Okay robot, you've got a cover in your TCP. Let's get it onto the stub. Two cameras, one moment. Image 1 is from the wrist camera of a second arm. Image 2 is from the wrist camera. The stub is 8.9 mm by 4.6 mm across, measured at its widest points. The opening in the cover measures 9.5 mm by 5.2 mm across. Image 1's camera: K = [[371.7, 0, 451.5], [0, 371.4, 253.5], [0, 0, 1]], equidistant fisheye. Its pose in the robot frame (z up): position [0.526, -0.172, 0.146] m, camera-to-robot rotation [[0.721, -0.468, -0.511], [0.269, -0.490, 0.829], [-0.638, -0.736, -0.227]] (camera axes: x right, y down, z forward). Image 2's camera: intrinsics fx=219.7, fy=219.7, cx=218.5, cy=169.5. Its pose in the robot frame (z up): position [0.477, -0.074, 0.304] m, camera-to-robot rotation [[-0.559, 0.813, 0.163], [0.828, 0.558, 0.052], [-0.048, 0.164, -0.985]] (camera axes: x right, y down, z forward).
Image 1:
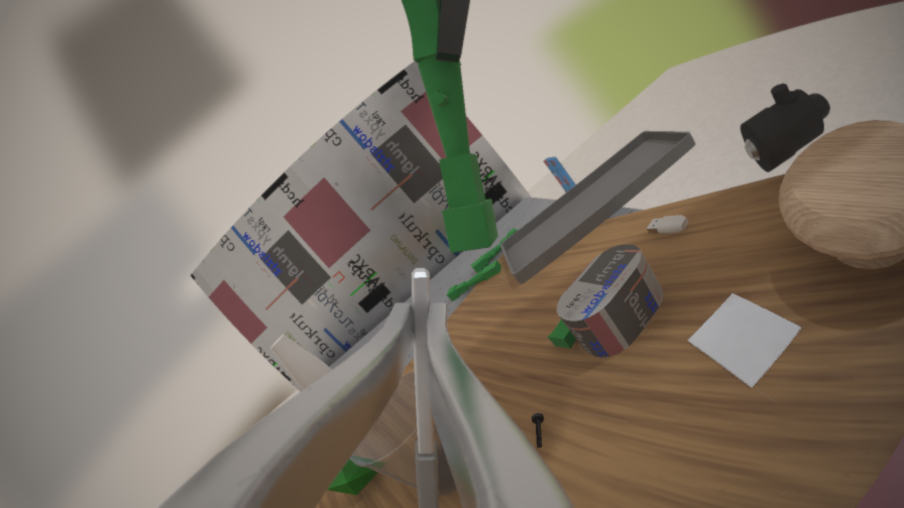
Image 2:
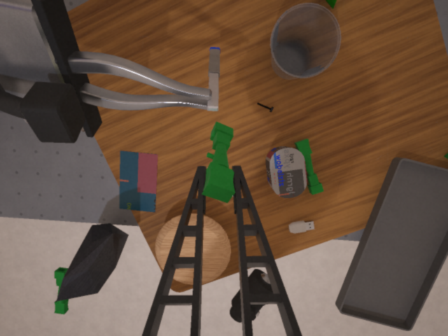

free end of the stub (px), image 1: (420, 270)
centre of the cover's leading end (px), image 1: (475, 244)
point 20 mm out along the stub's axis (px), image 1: (419, 193)
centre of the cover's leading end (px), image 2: (222, 130)
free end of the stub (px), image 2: (212, 109)
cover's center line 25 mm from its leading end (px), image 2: (221, 146)
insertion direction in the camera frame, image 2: [0.00, -0.77, 0.64]
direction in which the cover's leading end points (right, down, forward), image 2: [0.04, -0.62, 0.78]
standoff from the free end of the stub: 5.8 mm
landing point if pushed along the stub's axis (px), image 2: (222, 126)
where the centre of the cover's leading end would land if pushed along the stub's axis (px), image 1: (475, 264)
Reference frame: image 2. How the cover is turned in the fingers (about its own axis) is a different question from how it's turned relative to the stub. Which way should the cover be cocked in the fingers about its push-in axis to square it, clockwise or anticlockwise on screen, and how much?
anticlockwise, 25°
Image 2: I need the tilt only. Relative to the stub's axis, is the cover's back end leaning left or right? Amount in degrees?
2° left
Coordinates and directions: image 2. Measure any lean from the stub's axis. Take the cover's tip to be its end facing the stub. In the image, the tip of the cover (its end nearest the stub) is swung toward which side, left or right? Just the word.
right
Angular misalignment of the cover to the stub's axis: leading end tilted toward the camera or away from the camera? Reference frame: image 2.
away
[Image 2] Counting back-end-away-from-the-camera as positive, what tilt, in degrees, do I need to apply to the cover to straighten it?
11 degrees
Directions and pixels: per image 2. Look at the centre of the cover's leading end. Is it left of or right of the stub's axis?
right
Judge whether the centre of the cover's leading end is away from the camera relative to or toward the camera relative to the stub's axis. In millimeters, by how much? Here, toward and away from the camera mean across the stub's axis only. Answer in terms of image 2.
16.3 mm away
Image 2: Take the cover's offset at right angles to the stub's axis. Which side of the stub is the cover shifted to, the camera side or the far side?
The far side, 16.3 mm.
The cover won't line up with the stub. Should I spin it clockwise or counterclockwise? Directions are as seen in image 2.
Spin it 20° counterclockwise.
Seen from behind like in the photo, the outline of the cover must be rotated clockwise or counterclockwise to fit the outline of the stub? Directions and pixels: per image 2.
counterclockwise
